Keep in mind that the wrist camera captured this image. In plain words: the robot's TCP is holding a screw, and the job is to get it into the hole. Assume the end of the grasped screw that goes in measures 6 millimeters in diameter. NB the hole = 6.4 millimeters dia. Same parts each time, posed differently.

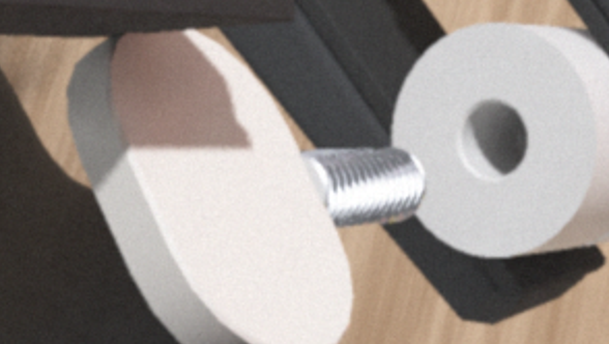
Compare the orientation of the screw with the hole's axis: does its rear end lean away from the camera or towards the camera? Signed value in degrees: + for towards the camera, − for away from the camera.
2.0
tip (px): [394, 184]

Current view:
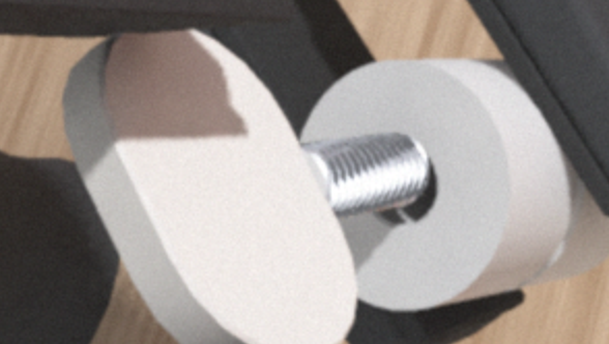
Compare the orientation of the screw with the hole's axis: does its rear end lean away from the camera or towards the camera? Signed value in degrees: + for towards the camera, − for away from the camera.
0.7
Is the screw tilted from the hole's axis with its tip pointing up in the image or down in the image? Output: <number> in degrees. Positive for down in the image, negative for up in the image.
-2.2
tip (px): [397, 168]
